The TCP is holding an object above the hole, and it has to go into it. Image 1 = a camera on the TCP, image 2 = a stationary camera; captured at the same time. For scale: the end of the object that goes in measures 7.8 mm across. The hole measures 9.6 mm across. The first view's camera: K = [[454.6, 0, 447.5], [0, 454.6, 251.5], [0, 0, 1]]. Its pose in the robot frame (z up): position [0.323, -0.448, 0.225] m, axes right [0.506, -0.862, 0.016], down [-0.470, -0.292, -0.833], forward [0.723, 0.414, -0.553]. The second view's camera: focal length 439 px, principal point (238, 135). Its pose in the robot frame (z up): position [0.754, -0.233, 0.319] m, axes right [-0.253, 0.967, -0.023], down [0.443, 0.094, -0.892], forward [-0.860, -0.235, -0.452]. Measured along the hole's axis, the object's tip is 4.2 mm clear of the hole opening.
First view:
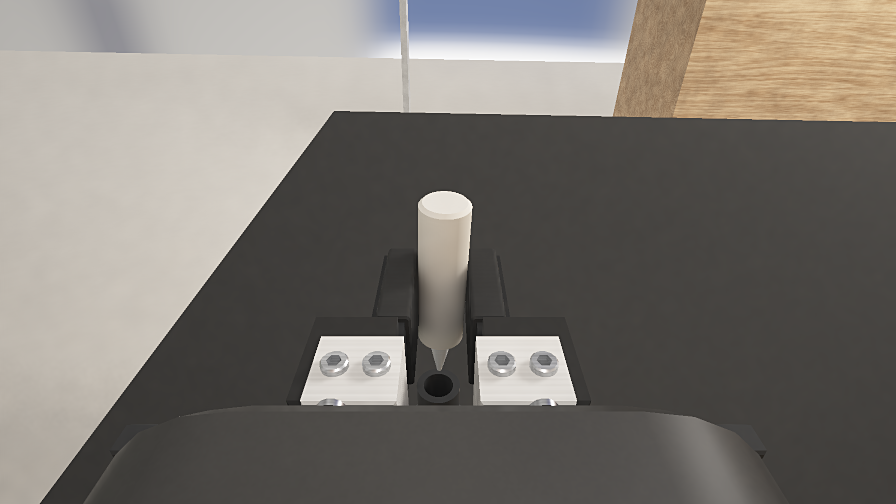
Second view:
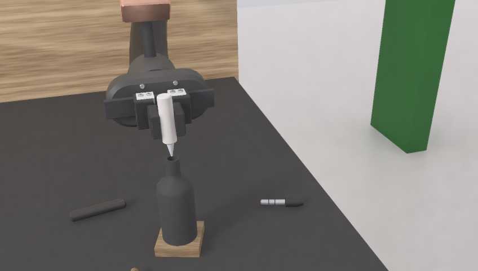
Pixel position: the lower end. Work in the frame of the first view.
(439, 369)

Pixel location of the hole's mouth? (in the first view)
(438, 385)

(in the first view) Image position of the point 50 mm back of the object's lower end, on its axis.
(443, 243)

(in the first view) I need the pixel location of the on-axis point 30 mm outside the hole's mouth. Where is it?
(438, 316)

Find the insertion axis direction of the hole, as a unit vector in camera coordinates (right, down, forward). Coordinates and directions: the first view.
[-0.02, 0.83, 0.55]

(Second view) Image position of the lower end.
(171, 156)

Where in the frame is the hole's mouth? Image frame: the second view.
(172, 158)

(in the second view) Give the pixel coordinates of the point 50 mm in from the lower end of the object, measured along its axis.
(165, 108)

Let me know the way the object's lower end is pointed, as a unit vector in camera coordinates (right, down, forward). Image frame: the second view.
[0.05, 0.90, 0.43]

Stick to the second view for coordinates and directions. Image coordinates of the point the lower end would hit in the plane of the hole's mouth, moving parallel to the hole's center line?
(172, 159)

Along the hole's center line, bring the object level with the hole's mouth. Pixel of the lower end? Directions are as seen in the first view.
(439, 377)

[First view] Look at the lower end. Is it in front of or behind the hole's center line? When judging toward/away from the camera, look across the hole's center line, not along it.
Behind

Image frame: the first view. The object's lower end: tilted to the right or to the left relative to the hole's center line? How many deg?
Left, 1 deg

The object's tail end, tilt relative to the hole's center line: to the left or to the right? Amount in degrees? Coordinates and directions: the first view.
Right, 1 deg

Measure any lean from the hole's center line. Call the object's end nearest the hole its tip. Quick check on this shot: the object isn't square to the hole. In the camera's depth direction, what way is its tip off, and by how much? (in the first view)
Away from the camera, 2°

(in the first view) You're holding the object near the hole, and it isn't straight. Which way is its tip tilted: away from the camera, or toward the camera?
away

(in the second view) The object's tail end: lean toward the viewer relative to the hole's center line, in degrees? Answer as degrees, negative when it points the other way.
-2

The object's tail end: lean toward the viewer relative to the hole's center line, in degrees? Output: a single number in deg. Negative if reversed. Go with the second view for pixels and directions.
-2
